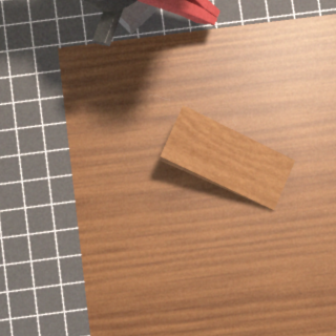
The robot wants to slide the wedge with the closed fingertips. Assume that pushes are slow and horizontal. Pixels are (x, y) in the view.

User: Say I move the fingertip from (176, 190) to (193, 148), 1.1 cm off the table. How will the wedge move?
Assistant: It slides, and turns clockwise by about 25° (seen from above).
